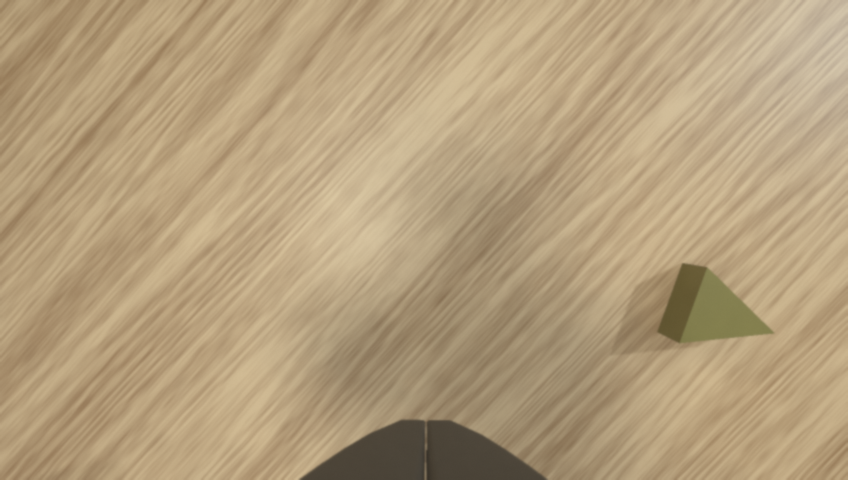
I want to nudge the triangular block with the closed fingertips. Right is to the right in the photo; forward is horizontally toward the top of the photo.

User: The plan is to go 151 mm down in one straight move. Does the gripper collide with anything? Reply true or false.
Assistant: true
